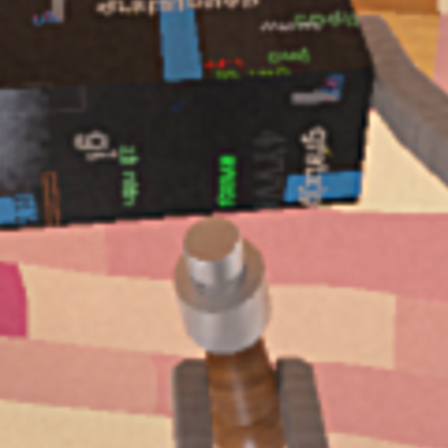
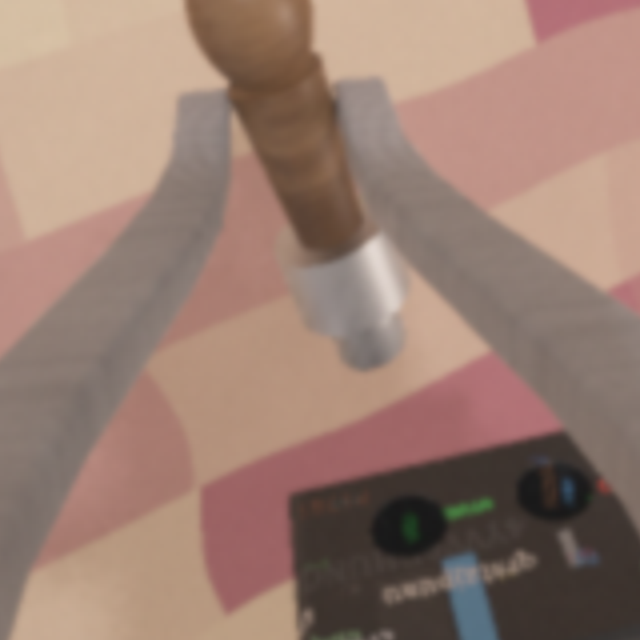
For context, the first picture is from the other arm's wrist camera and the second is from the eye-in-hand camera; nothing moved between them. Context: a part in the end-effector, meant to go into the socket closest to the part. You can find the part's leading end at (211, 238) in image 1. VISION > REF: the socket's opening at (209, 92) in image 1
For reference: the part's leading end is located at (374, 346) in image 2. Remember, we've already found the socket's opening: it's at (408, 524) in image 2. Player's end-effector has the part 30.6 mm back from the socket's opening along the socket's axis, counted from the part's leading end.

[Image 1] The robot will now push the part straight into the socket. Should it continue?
No. Tilt the part's tail end 9° to the left, pivoting on its tip. Shift the part 0.6 mm to the left and 0.8 mm away from the viewer. Then guide it straight in.
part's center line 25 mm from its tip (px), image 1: (231, 333)
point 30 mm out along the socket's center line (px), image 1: (207, 232)
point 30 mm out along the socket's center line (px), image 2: (377, 345)
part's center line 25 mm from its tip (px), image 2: (316, 189)
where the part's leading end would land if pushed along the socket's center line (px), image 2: (406, 530)
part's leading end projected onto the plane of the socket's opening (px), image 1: (213, 96)

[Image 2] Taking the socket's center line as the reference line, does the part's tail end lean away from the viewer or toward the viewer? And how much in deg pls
0°
